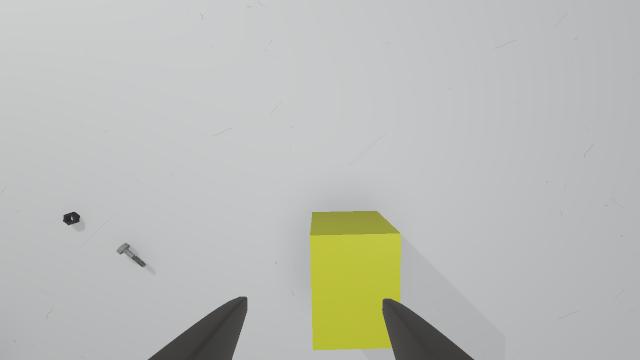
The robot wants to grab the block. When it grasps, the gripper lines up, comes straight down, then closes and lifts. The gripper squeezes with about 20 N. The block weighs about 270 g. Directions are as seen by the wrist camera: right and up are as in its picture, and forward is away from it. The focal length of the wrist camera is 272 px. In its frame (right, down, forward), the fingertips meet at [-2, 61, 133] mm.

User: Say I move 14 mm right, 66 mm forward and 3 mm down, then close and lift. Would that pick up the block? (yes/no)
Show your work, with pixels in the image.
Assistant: Open fingertips: [290, 266] and [380, 267]
Their height above the table: 42 mm
Way in: a finger hits the block at [390, 289].
Answer: no
